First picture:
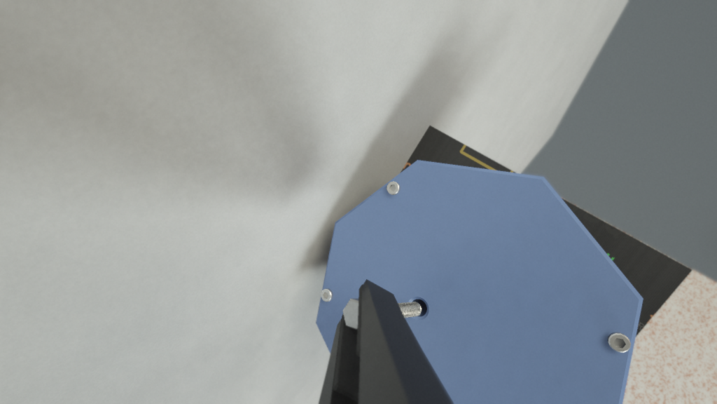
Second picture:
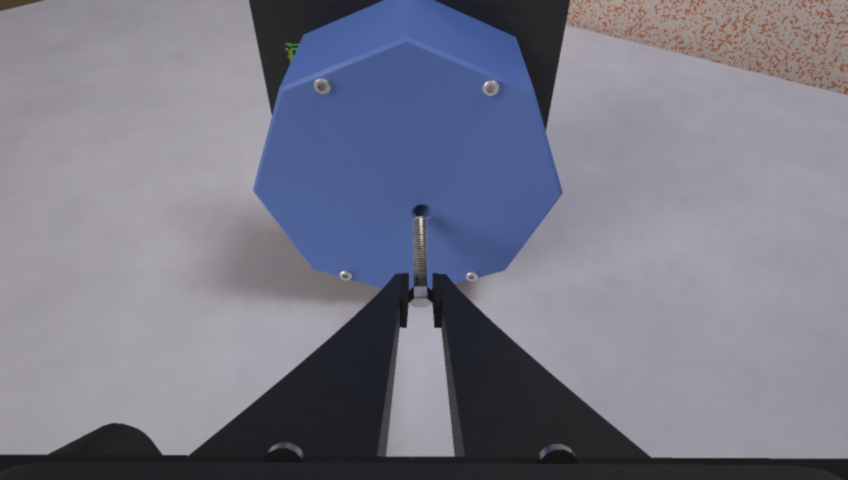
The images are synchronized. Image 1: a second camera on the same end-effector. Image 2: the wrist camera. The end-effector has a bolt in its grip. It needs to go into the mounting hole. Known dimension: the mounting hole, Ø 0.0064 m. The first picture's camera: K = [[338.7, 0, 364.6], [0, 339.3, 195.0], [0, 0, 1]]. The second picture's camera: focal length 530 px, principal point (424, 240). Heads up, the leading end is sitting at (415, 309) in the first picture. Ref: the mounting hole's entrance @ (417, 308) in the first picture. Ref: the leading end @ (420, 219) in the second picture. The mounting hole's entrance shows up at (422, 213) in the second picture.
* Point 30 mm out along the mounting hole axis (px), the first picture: (386, 330)
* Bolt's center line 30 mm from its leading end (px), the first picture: (363, 313)
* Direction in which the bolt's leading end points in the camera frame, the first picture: [0.62, 0.21, 0.75]
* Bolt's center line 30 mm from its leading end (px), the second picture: (420, 291)
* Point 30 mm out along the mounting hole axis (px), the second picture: (422, 268)
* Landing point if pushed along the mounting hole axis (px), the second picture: (420, 212)
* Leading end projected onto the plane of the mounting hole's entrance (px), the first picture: (419, 306)
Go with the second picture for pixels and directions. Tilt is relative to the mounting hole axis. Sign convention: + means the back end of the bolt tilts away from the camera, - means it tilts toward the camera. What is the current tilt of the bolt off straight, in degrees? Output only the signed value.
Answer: +15
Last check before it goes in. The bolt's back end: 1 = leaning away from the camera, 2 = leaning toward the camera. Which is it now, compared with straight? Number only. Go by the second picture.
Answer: 1
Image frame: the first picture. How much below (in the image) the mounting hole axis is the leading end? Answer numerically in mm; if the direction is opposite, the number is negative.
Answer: -1
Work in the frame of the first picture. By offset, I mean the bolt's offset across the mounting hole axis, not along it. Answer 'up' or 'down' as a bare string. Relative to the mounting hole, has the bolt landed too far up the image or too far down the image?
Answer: up
